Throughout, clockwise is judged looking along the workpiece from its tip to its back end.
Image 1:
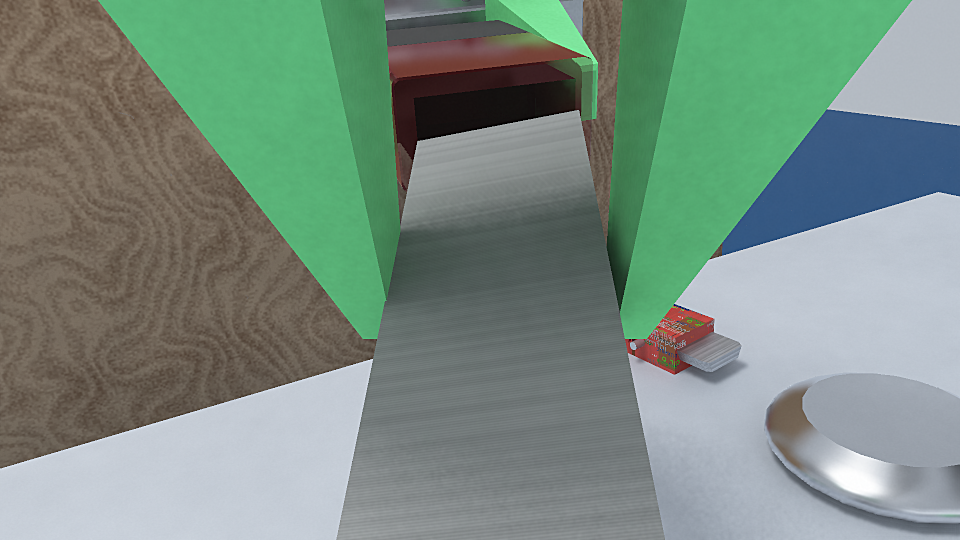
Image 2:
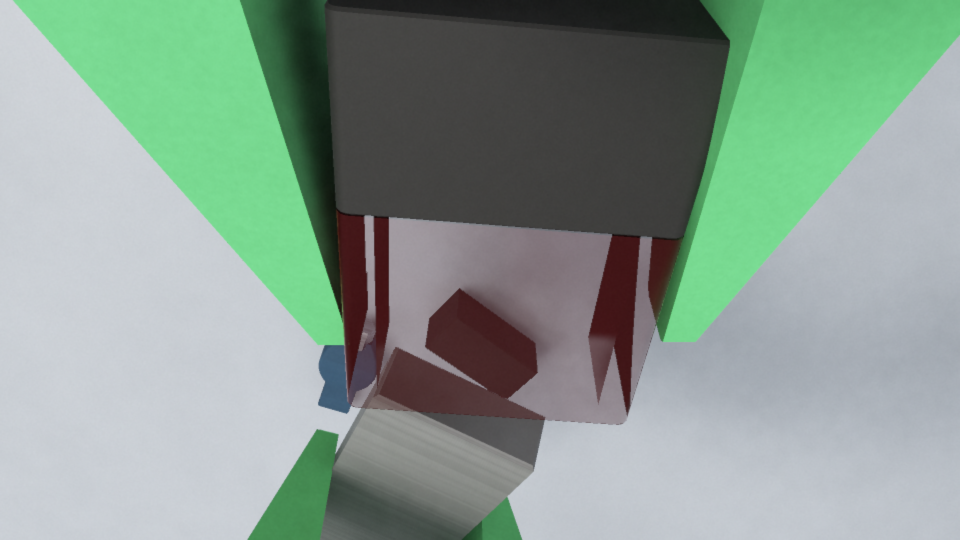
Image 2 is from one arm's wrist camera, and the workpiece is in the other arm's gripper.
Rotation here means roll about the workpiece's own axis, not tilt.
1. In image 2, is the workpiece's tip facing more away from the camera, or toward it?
Toward

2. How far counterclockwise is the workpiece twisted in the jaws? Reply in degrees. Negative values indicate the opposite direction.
-11
